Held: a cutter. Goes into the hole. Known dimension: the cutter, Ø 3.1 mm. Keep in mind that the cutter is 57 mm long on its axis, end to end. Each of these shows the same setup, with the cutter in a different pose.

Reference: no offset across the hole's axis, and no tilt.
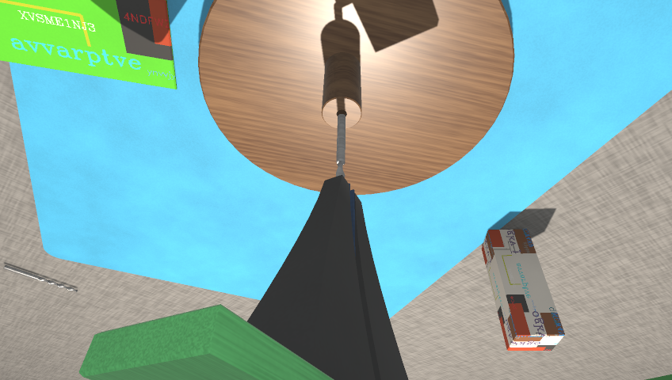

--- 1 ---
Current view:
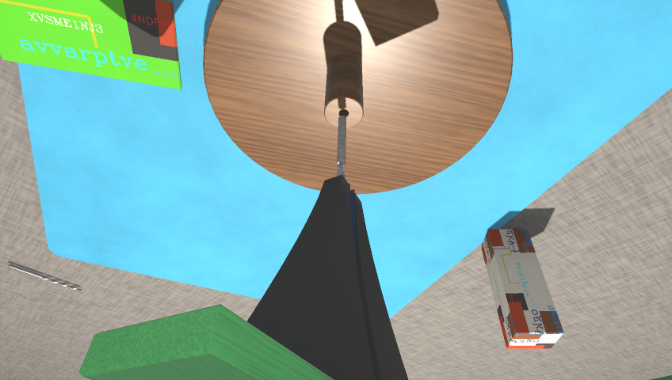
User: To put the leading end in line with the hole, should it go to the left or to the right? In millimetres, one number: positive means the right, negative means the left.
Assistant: 0
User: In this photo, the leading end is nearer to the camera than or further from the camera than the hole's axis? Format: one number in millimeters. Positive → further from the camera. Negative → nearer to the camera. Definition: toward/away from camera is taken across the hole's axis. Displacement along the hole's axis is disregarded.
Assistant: -1
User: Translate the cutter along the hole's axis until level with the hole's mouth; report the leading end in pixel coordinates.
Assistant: x=342, y=110
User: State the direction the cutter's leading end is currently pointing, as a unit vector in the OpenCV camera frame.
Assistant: [0.03, -0.73, 0.68]
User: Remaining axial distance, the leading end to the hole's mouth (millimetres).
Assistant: 5 mm

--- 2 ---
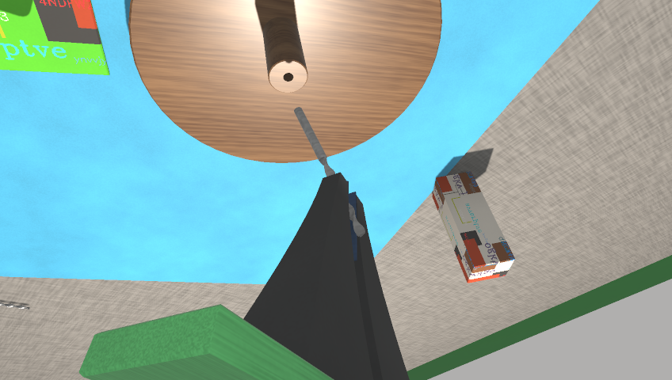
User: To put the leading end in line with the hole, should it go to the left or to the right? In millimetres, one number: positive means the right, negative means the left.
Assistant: -1
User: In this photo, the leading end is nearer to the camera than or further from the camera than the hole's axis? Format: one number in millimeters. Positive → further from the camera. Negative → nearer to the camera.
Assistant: 1
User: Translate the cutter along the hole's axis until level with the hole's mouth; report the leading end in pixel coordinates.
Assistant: x=292, y=78
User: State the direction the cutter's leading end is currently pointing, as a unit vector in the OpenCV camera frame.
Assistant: [-0.39, -0.75, 0.53]
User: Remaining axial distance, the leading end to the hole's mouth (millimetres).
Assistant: 19 mm

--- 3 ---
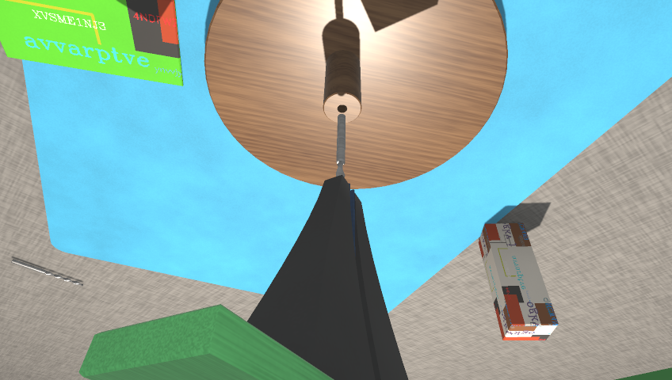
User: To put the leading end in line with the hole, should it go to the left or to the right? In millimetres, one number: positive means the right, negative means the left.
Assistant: 0
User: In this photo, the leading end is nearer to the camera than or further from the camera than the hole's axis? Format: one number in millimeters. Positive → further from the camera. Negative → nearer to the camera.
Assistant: -3
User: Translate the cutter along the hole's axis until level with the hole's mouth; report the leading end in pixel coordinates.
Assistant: x=341, y=102
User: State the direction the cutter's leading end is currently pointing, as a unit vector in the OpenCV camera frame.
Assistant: [0.02, -0.74, 0.67]
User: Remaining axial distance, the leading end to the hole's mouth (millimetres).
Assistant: 9 mm

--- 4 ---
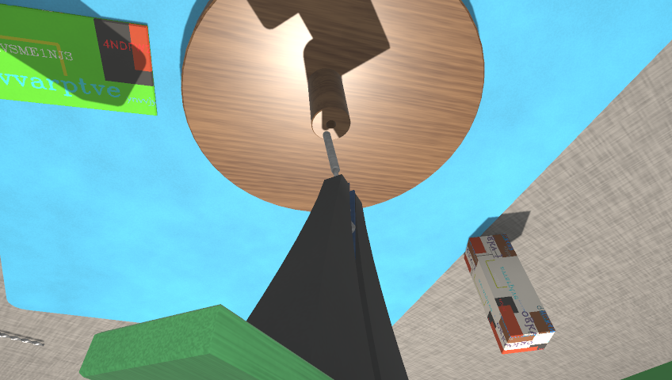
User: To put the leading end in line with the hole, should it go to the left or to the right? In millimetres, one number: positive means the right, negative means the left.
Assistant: 2
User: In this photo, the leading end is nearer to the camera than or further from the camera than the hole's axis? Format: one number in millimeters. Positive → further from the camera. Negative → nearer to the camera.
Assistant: 2
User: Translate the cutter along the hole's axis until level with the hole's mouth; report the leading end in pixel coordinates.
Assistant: x=325, y=130
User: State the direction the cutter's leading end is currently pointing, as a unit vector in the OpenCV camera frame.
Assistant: [-0.15, -0.60, 0.79]
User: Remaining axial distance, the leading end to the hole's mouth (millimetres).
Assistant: 3 mm

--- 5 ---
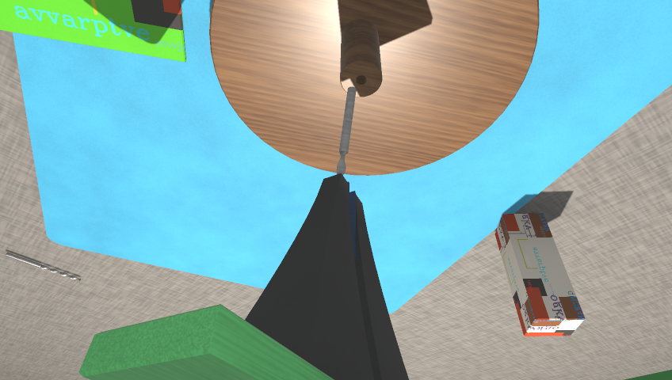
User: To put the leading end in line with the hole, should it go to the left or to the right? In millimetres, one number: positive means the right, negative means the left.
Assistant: 3
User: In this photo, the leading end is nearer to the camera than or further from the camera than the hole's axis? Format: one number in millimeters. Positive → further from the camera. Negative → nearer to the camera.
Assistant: -2
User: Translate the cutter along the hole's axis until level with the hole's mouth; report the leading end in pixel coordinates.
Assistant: x=352, y=76
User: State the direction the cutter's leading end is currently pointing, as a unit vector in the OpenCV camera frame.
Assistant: [0.13, -0.92, 0.36]
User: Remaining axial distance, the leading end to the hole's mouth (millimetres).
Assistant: 8 mm

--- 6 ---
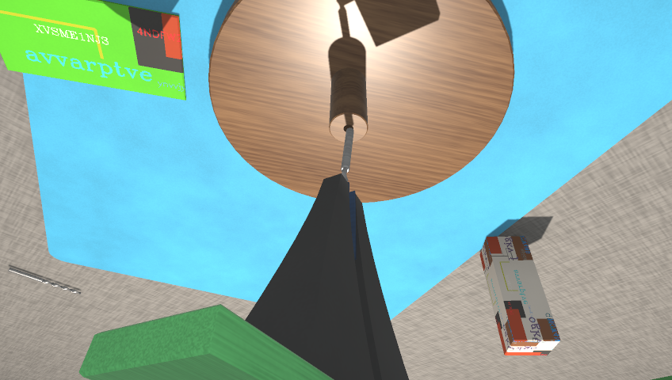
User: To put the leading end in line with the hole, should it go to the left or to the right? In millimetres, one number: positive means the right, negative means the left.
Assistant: -1
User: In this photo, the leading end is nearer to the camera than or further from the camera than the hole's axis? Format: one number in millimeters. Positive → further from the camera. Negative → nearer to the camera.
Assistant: -1
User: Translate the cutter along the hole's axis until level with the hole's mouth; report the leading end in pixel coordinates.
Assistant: x=350, y=126
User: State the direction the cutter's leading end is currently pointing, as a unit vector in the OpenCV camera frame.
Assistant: [0.09, -0.64, 0.76]
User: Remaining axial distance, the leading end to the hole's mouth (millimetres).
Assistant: 3 mm
